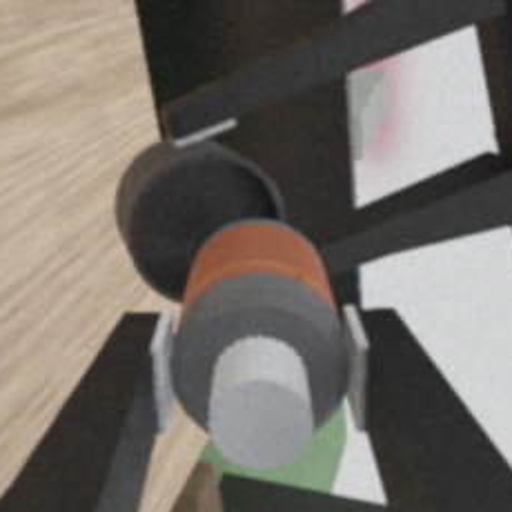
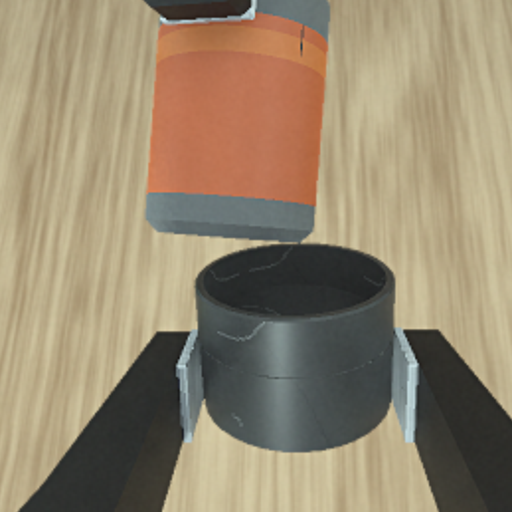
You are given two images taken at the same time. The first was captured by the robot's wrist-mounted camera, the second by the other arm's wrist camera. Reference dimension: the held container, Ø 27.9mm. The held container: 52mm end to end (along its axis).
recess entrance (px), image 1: [209, 232]
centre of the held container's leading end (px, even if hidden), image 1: [257, 279]
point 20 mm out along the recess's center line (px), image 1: [237, 262]
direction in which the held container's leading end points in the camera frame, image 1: [0.04, -0.29, 0.96]
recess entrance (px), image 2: [293, 274]
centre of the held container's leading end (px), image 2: [229, 237]
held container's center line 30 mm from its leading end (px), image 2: [242, 56]
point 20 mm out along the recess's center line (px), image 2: [290, 163]
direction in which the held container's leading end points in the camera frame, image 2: [-0.08, 1.00, 0.01]
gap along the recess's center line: 9 mm
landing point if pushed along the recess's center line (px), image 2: [232, 286]
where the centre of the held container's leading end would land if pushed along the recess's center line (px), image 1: [243, 265]

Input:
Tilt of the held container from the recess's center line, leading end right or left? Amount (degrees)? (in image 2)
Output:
left, 7°

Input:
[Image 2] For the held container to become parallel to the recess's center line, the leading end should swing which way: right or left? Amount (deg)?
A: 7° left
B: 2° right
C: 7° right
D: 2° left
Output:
C

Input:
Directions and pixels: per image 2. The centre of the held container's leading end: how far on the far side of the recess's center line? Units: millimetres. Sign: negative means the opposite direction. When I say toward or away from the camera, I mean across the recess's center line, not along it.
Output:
-4

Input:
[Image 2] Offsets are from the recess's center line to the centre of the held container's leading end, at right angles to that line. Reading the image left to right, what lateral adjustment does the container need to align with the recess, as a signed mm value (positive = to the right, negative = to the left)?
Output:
+11 mm

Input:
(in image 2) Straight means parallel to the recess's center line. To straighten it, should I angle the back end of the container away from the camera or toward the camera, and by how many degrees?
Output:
Toward the camera, 18 degrees

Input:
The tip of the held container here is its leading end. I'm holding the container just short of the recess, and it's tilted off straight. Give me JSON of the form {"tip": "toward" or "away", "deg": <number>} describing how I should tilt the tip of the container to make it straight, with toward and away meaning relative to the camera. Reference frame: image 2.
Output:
{"tip": "away", "deg": 18}

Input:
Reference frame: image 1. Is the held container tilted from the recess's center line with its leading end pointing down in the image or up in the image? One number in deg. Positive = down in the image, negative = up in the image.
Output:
0
